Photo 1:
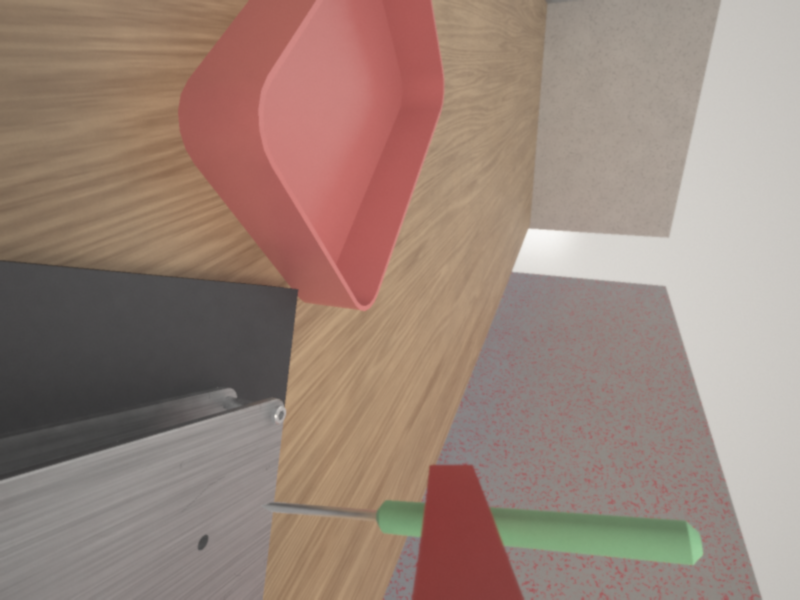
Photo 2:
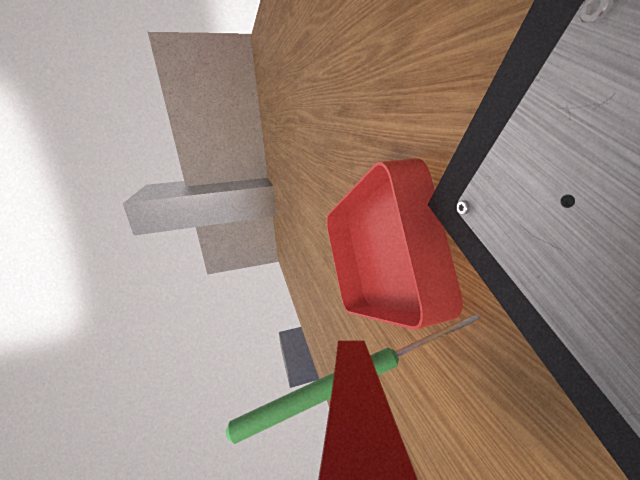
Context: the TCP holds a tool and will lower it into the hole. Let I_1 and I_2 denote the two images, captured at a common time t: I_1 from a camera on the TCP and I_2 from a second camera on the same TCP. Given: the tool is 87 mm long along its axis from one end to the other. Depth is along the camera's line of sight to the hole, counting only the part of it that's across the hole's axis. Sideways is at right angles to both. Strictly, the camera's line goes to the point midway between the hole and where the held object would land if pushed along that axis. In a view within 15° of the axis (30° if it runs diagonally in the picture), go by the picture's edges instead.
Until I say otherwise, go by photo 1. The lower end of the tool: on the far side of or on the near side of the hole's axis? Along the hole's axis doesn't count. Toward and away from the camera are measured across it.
near side
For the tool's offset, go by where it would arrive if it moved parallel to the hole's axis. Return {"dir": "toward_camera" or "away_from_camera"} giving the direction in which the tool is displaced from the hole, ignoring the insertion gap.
{"dir": "toward_camera"}
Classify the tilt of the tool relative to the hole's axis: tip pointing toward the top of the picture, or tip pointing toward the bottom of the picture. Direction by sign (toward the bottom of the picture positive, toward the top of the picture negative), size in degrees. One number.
8
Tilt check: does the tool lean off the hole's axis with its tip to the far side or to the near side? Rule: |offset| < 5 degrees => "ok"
far side
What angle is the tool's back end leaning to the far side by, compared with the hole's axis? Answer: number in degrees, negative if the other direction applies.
-12
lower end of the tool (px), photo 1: [261, 505]
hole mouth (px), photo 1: [203, 542]
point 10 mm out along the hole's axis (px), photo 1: [230, 552]
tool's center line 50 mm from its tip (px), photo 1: [467, 523]
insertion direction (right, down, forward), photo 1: [-0.93, -0.12, 0.34]
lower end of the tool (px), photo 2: [480, 315]
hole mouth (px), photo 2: [567, 201]
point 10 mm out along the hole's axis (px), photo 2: [544, 205]
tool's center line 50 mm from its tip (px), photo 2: [342, 380]
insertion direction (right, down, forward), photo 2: [0.96, -0.16, 0.24]
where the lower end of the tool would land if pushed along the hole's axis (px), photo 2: [553, 295]
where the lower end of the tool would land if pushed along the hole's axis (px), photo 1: [158, 472]
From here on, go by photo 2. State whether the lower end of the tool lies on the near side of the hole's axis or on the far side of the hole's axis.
far side
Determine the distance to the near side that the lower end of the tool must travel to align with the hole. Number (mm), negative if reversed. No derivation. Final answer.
17
